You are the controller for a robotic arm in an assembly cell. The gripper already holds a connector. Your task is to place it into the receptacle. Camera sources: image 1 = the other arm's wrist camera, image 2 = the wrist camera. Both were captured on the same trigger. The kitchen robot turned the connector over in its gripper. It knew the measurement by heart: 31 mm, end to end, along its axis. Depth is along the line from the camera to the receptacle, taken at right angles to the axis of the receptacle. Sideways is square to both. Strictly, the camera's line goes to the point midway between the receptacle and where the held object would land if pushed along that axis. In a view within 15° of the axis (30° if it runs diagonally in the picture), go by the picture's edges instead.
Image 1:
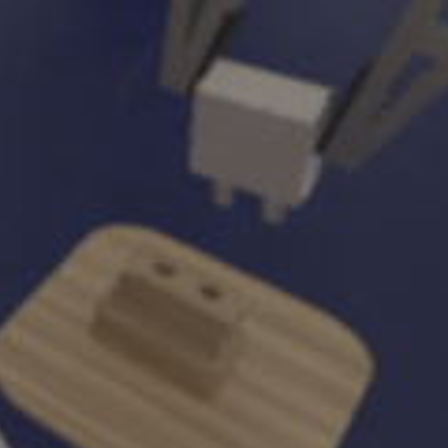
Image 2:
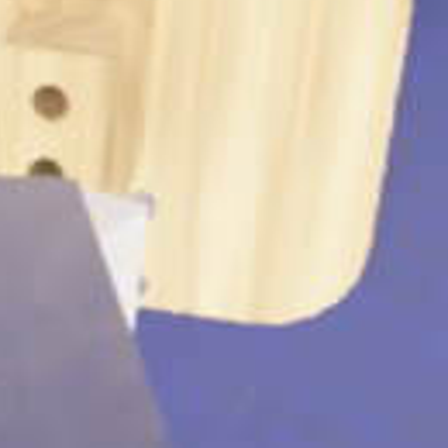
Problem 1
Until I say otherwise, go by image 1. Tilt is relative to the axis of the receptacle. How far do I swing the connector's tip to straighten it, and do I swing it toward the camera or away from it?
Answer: 16°, toward the camera
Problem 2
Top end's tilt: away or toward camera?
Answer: toward
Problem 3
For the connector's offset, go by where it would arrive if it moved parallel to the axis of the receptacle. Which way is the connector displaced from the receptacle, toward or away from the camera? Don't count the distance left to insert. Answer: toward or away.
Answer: away
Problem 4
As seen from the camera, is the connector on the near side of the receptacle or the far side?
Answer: far
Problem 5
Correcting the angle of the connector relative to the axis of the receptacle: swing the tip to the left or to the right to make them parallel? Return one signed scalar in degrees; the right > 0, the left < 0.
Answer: -8
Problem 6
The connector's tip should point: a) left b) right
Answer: a
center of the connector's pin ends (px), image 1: [247, 207]
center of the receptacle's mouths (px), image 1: [186, 279]
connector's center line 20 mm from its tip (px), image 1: [257, 132]
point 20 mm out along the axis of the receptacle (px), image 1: [217, 197]
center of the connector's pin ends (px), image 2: [137, 244]
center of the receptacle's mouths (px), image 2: [47, 141]
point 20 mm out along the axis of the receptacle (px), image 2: [2, 234]
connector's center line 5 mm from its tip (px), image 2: [114, 262]
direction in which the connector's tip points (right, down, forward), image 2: [0.47, -0.32, 0.82]
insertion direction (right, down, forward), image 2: [0.21, -0.47, 0.86]
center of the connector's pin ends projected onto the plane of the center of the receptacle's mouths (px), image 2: [157, 184]
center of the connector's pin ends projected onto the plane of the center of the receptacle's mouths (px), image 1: [227, 258]
